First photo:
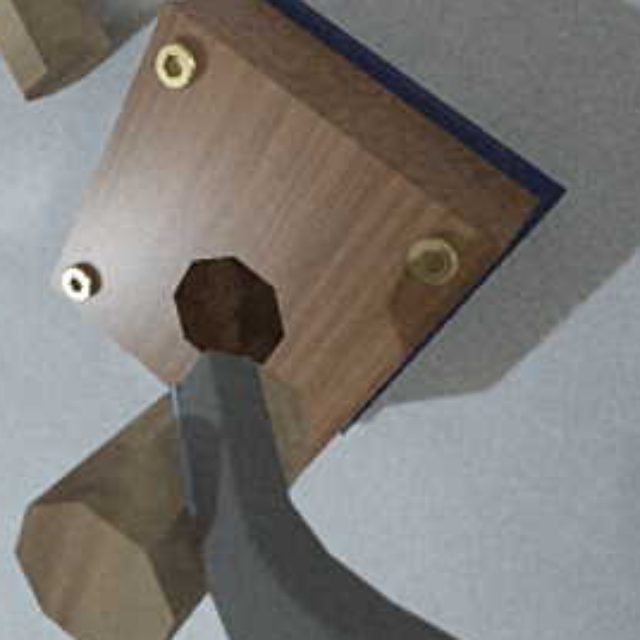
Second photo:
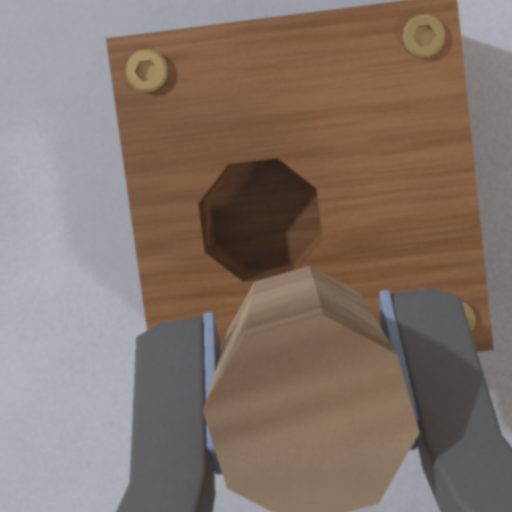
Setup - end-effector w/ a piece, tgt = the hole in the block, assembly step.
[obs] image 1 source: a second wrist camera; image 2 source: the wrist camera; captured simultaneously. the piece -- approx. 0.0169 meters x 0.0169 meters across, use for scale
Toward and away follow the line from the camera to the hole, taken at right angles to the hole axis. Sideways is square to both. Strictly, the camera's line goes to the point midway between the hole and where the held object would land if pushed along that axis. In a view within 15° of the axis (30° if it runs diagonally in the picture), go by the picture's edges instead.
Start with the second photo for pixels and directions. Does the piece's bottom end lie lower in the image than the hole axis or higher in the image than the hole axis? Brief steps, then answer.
Tip at (301, 339), hole at (260, 220)
Gap along the axis ≈ 20.6 mm
Pushed straight in, it lands at (301, 308)
Its miss has a component of 87.9 px down in the image
Scale that way ≈ 6.74 px/mm
Offset = 87.9 / 6.74 = 13.0 mm
Final answer: Lower

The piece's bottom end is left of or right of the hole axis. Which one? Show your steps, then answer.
Tip at (301, 339), hole at (260, 220)
Gap along the axis ≈ 20.6 mm
Pushed straight in, it lands at (301, 308)
Its miss has a component of 41.0 px right
Scale that way ≈ 6.8 px/mm
Offset = 41.0 / 6.8 = 6.0 mm
Final answer: Right

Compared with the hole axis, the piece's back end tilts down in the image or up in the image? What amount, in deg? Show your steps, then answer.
Tip at (301, 339)
30 mm back along its center line: (310, 414)
If it were straight, that would be at (300, 415)
The difference has a component of 1.0 px up in the image
At about 11.28 px/mm, that's 1.0 / 11.28 = 0.1 mm
Its back end leans asin(0.1 / 30) = 0° that way
Final answer: 0°
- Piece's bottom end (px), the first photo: (247, 424)
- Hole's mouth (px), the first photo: (227, 314)
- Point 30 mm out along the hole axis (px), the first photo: (106, 408)
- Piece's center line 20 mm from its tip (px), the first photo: (159, 513)
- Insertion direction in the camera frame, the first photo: [0.55, -0.42, 0.73]
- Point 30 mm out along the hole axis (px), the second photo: (246, 241)
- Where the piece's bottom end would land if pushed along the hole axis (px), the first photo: (314, 354)

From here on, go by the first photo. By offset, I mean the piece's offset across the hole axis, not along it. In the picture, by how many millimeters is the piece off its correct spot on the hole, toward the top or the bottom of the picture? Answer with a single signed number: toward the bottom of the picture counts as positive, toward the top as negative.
+12.6 mm

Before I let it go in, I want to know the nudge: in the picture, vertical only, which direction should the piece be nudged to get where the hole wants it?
Up

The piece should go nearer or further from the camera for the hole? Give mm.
Further, 6.8 mm.

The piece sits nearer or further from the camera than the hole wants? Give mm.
Nearer, 6.8 mm.

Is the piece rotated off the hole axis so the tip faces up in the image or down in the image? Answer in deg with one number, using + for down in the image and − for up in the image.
0
